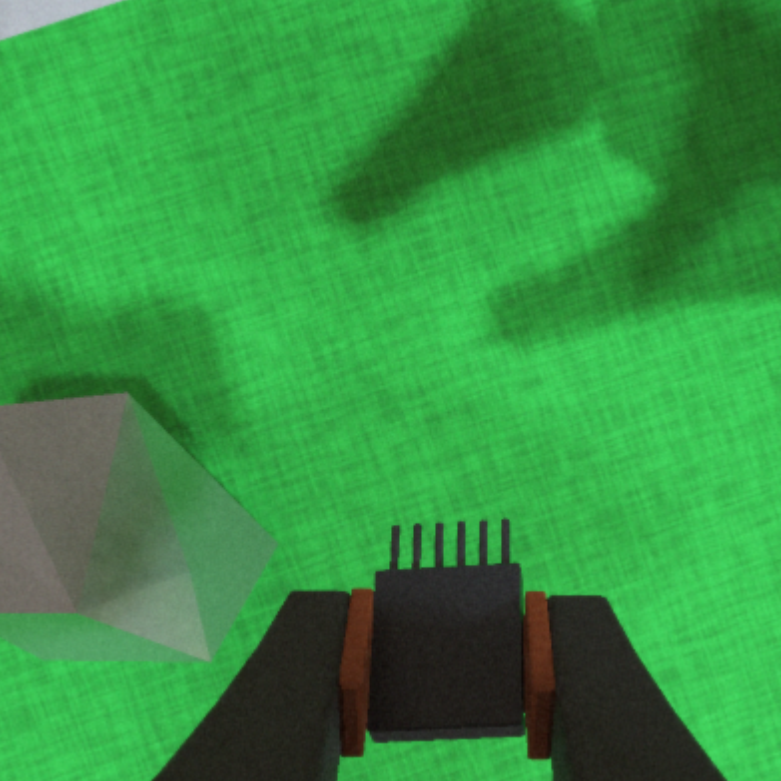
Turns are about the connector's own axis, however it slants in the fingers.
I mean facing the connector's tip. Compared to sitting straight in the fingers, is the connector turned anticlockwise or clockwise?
Clockwise

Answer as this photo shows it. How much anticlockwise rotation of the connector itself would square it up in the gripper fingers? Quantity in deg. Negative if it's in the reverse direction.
-9
